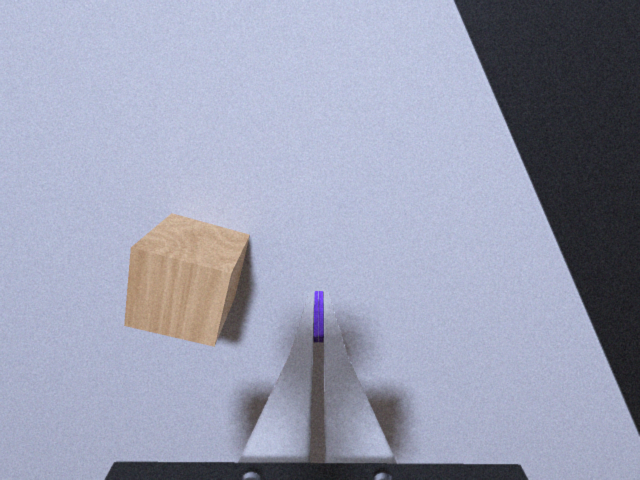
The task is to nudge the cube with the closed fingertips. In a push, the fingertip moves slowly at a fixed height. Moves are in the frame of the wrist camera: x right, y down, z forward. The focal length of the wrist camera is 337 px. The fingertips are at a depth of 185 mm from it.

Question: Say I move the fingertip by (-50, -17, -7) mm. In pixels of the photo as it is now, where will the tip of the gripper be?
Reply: (223, 263)

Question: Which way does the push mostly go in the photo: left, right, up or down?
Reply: left

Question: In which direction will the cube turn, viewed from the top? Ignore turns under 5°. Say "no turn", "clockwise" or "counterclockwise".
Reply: counterclockwise

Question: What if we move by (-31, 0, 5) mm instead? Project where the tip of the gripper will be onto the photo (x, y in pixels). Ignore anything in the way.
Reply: (263, 292)

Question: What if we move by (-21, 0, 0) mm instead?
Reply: (280, 293)

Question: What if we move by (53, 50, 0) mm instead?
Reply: (416, 384)

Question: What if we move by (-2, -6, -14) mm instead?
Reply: (315, 285)

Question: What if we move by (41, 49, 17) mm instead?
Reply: (387, 370)
